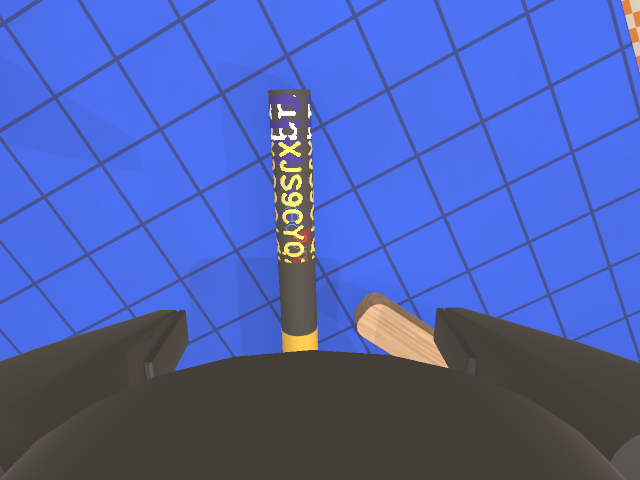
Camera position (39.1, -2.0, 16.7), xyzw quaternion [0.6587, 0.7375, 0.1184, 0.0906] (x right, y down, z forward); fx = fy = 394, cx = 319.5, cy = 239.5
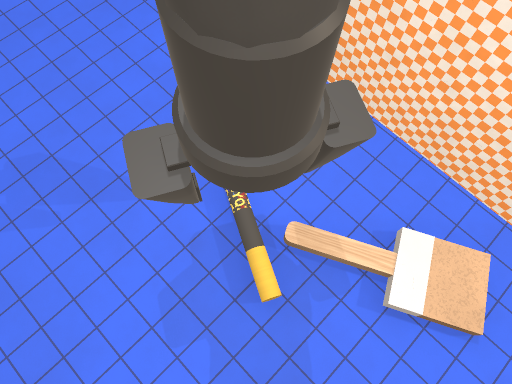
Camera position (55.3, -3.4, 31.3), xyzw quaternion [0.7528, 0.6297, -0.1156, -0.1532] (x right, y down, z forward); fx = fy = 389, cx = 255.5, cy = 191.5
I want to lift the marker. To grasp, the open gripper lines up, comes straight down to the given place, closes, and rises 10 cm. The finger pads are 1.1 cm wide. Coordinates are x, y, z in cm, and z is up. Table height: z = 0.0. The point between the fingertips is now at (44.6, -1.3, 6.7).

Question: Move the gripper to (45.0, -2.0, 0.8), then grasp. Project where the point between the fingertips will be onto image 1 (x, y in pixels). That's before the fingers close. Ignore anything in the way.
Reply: (294, 261)

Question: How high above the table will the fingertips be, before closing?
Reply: 0.8 cm

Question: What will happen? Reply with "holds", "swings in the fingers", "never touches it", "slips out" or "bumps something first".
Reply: holds

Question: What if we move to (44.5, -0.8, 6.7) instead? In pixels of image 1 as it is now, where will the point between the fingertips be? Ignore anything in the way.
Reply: (331, 321)

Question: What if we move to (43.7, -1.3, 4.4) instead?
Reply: (314, 266)
